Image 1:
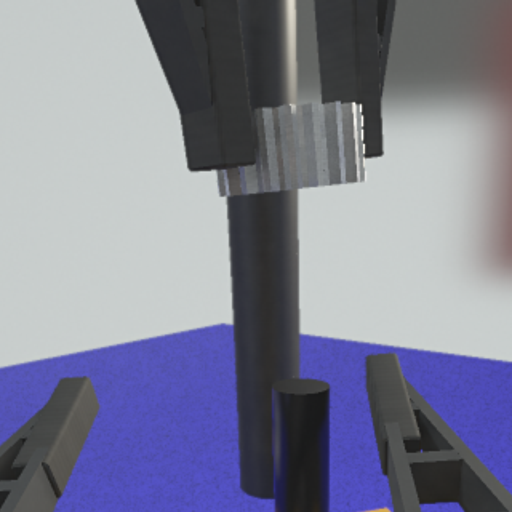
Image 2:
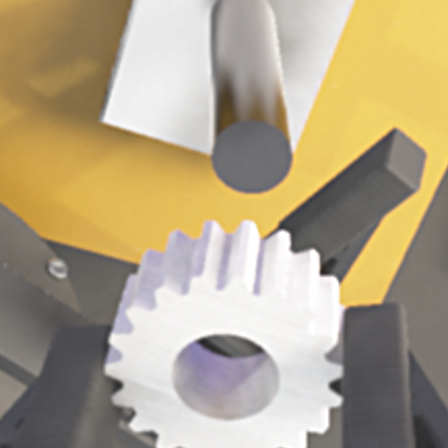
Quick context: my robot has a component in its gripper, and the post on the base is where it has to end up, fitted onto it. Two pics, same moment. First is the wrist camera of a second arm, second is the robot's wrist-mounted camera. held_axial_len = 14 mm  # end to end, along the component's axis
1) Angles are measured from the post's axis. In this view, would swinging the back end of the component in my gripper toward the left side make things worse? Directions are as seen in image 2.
Yes

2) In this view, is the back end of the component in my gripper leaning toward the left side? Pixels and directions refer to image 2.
Yes

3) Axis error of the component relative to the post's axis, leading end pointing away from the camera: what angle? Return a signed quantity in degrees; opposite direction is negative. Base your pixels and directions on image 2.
1

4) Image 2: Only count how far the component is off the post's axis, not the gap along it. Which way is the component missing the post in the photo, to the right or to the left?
It's missing it to the left.

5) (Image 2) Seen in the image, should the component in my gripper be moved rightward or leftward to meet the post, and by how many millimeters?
Rightward, 4.0 mm

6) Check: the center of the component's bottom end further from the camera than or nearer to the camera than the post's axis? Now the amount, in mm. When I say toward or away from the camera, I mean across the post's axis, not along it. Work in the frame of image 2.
2.3 mm further

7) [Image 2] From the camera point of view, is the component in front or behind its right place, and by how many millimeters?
Behind, 2.3 mm
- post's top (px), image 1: [300, 385]
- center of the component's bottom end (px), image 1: [292, 189]
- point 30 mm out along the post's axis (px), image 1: [299, 254]
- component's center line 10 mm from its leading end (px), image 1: [286, 137]
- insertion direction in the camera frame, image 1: [0.01, 0.96, 0.27]
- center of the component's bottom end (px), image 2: [234, 317]
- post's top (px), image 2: [252, 158]
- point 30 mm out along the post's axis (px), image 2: [259, 251]
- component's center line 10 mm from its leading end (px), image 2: [228, 359]
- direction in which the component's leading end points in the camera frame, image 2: [-0.01, -0.58, 0.82]
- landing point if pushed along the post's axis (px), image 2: [229, 171]
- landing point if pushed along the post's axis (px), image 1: [294, 391]

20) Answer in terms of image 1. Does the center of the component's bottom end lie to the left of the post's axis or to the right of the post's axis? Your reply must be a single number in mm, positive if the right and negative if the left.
-1.5

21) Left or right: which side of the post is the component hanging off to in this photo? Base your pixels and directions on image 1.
left

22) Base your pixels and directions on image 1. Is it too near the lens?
Yes

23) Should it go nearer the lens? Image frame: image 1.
No
